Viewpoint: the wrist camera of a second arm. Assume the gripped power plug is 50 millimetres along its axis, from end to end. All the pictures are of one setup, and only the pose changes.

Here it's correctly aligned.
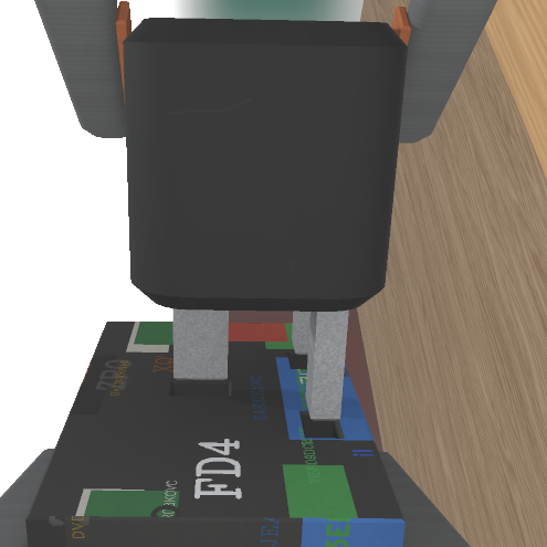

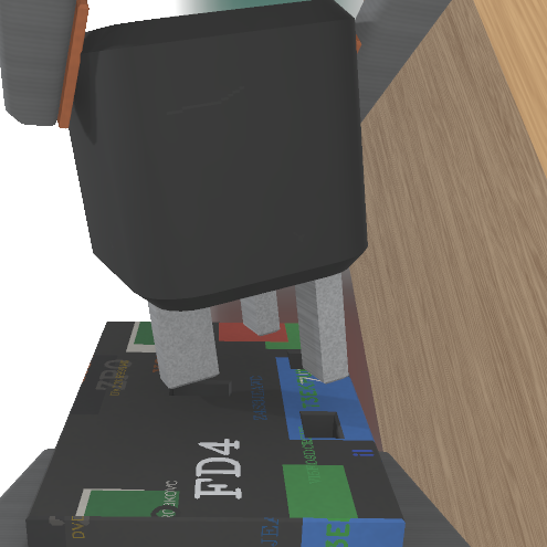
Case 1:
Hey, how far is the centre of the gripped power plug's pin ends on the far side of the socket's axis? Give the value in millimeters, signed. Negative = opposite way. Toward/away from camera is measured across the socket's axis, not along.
1.9

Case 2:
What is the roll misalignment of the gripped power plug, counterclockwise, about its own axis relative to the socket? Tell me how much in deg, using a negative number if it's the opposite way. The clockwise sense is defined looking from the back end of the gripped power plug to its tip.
22.0

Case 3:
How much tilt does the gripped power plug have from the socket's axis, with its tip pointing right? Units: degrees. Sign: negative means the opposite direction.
8.0

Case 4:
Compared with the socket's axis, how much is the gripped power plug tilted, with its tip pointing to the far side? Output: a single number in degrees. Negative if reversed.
0.3
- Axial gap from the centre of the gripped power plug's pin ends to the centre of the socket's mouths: 2.8 mm

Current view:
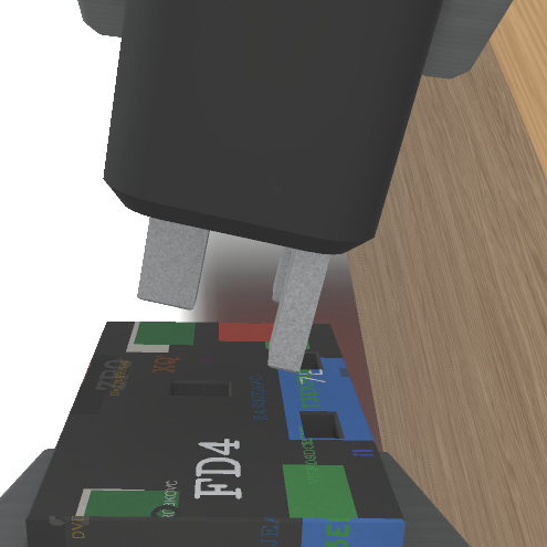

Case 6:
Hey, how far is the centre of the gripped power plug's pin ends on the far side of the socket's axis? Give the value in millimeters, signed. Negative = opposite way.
-3.5

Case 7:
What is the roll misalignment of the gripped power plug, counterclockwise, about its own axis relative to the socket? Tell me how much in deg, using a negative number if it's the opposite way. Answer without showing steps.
-4.8

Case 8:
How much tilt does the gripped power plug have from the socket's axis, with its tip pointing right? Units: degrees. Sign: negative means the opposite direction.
-10.3

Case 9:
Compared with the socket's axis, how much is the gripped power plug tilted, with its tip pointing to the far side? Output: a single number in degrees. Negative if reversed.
3.1
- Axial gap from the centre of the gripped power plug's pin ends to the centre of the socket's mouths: 13.6 mm

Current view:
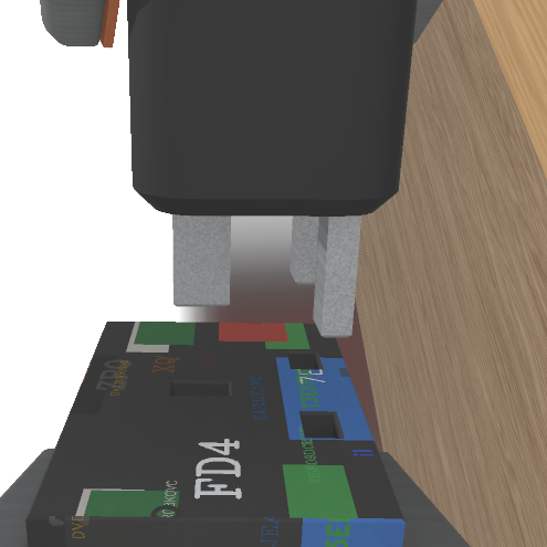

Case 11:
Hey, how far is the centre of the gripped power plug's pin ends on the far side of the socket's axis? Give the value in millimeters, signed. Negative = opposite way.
0.0

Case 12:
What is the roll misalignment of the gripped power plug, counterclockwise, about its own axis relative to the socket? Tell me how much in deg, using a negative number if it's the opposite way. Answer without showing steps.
3.2

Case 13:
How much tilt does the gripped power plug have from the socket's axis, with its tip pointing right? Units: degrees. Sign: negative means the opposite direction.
0.0

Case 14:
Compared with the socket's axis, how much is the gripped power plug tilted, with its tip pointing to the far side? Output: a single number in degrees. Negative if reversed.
0.0
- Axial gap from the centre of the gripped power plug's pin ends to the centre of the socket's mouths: 13.9 mm

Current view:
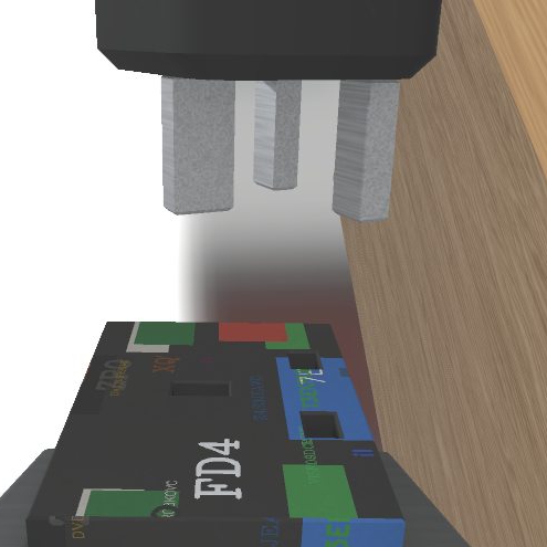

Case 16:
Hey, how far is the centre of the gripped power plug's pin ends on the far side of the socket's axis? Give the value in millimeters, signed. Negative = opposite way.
-5.6

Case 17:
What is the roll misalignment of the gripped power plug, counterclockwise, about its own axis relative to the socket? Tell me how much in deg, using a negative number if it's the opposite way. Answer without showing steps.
24.7

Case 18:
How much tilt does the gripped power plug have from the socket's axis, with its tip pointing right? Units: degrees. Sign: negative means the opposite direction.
0.2

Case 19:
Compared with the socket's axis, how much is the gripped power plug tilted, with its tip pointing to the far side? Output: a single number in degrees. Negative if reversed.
-0.2
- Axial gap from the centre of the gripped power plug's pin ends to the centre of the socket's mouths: 29.3 mm

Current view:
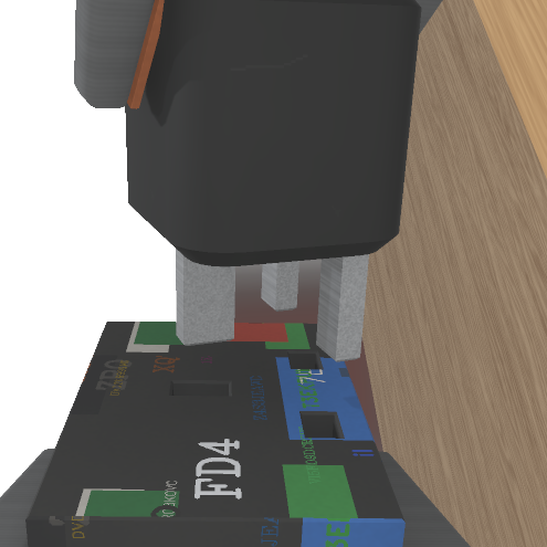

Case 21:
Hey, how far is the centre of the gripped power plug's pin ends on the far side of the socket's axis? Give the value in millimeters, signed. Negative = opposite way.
5.9

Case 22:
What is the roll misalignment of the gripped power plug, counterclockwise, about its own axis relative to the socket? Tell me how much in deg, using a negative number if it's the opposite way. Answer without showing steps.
19.2

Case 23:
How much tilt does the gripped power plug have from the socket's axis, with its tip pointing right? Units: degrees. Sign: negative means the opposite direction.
0.0

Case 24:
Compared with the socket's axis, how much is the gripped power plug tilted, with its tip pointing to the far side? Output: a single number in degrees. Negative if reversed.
0.0
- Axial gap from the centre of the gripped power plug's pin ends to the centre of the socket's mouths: 6.5 mm

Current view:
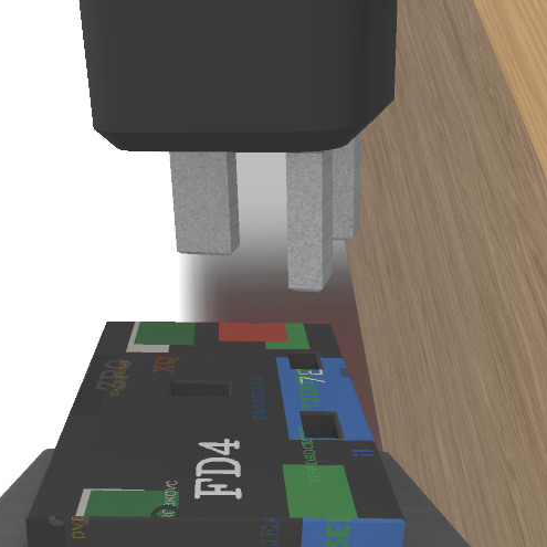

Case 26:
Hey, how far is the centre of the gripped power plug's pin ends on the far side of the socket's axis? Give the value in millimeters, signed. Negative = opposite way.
-3.3

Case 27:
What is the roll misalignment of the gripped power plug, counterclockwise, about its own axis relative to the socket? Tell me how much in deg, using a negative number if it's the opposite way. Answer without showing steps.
-18.6

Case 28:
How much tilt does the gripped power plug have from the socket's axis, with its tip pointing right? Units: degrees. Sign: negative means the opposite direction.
3.7

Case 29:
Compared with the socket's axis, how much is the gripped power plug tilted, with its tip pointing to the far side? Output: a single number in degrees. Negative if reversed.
1.1
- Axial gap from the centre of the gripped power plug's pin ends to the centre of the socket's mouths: 22.2 mm

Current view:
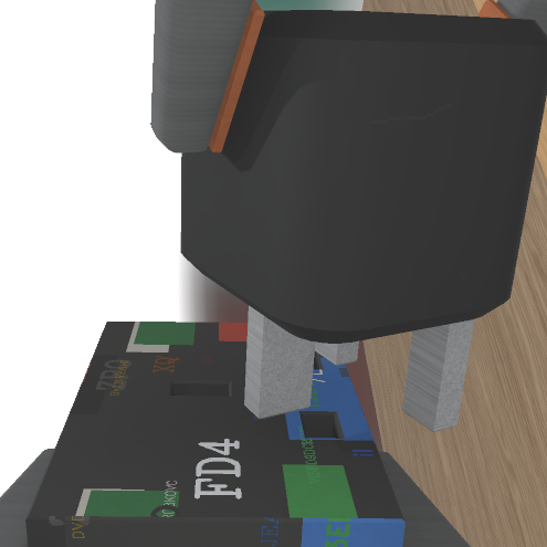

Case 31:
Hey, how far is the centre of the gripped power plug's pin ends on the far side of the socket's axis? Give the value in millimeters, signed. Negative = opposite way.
-7.8

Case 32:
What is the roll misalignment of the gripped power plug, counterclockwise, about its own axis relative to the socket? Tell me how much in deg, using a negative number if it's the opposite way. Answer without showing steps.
26.5

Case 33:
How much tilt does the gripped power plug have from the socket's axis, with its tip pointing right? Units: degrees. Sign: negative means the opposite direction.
-0.9

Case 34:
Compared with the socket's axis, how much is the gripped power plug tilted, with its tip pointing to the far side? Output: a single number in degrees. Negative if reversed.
0.5
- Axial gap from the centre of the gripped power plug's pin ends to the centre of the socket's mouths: 2.9 mm
